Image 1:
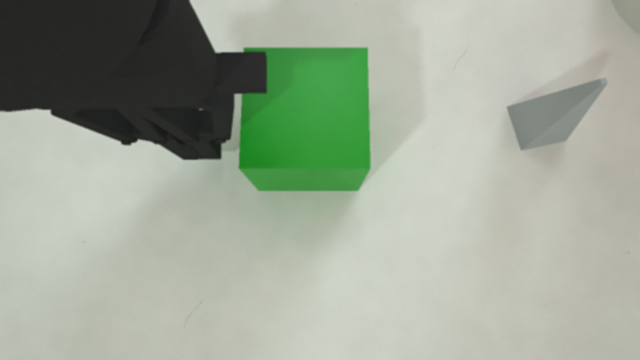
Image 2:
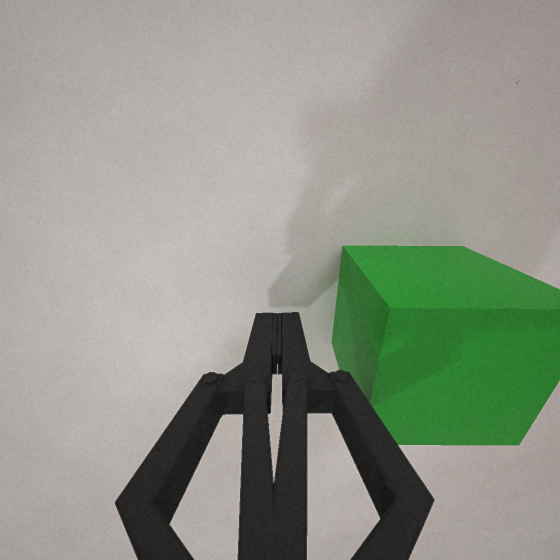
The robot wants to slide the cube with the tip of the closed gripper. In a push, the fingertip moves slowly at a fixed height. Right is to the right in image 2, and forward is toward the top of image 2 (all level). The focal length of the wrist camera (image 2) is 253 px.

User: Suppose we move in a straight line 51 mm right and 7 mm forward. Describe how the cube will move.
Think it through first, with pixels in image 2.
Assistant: The push goes from [277, 321] to [379, 310].
In image 2, it goes mostly right.
The center of mass is at [418, 332]. Projected to the push's height, it's at [400, 309].
The push's line passes through the center of mass.
Pushing right, through the center of mass, slides it with almost no turn.
Answer: It slides along with almost no turn.

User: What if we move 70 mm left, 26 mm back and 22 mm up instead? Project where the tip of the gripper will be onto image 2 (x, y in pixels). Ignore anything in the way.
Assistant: [130, 394]

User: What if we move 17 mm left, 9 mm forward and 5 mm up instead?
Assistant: [242, 311]
